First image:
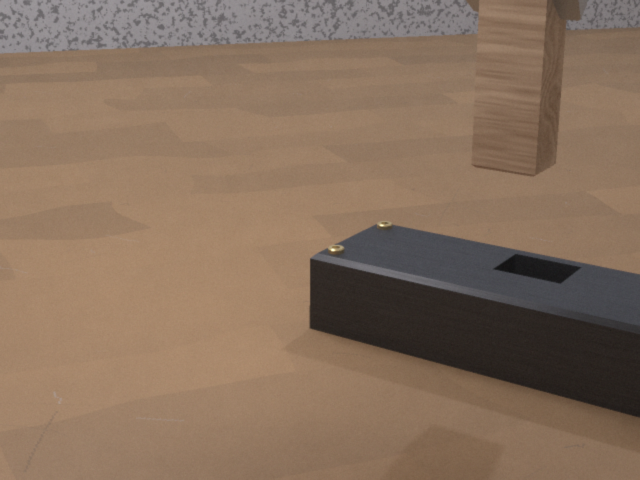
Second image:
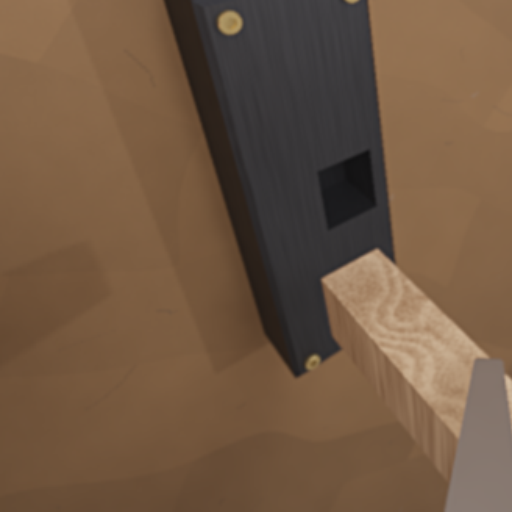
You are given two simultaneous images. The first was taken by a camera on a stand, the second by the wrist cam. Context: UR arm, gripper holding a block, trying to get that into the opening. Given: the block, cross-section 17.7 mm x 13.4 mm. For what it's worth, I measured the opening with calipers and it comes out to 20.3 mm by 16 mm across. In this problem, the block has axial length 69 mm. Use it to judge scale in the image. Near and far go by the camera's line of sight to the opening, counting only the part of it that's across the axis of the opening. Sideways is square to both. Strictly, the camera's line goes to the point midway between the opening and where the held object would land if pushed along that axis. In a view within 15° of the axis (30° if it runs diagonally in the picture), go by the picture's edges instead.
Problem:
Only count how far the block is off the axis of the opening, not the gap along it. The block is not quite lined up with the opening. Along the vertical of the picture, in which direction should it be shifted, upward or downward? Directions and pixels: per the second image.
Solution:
Upward

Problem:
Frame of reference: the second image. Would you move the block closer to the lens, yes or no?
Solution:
No

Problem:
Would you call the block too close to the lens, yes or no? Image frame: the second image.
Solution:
Yes
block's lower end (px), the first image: (513,167)
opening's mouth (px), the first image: (537,268)
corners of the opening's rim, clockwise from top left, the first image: (492,269), (515,253), (581,267), (560,283)
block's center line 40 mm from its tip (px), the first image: (523,10)
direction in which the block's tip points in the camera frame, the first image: [0.00, 0.95, 0.33]
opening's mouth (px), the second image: (348,190)
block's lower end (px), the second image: (352,290)
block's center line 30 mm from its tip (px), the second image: (435,383)
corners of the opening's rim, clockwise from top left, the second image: (316,171), (369,148), (376,206), (327,231)
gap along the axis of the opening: 33.3 mm
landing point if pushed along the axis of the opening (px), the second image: (284,215)
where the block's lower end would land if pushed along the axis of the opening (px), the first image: (505,286)
